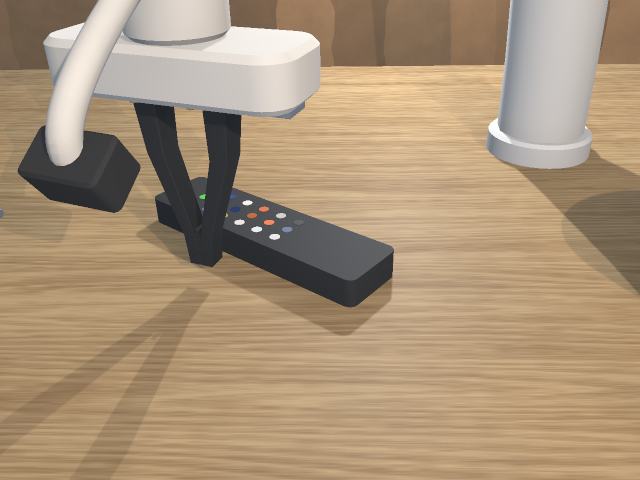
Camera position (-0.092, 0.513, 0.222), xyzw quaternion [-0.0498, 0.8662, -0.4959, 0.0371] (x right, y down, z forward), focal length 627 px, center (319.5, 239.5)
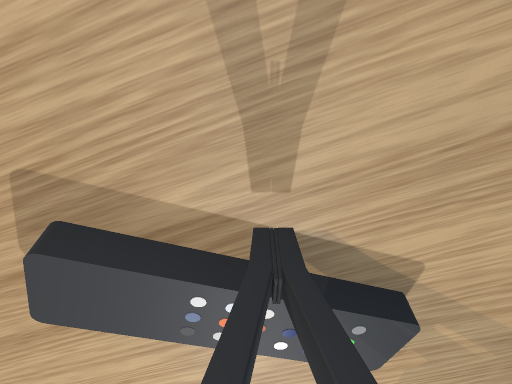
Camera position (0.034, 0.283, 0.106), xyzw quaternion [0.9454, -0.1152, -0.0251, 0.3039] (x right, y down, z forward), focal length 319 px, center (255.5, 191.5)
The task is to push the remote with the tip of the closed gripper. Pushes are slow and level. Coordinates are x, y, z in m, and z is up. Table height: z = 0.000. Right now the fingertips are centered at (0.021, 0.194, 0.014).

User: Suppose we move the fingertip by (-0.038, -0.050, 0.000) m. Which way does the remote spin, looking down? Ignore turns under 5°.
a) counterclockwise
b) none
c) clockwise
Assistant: a

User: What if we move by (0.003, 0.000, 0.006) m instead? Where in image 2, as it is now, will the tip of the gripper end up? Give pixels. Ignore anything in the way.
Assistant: (280, 248)

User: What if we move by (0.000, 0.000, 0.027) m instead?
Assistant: (277, 297)

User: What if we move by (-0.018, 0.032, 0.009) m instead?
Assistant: (200, 201)
